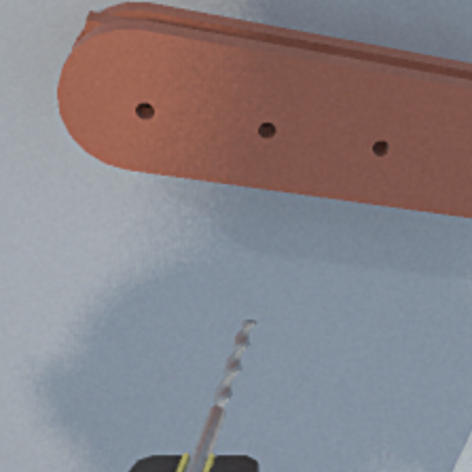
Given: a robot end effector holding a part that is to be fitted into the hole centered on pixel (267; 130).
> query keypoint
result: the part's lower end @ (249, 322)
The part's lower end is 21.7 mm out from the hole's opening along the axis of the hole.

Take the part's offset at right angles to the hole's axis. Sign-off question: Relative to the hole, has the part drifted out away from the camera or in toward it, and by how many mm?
Out away from the camera, 31.9 mm
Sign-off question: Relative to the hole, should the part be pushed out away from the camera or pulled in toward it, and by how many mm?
In toward the camera, 31.9 mm
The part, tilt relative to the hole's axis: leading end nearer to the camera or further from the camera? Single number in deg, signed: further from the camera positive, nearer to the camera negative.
3
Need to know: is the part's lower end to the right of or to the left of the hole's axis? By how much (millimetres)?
5.6 mm left
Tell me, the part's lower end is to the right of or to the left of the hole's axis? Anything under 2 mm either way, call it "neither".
left
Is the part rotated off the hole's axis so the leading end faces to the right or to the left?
right
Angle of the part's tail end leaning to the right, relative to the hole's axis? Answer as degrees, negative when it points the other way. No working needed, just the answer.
-11
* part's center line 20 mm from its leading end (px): (228, 380)
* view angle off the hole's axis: 22°
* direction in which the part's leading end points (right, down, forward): [0.02, -0.46, 0.89]
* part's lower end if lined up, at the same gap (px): (271, 175)
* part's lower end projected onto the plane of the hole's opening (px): (247, 267)
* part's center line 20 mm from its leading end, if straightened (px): (251, 384)
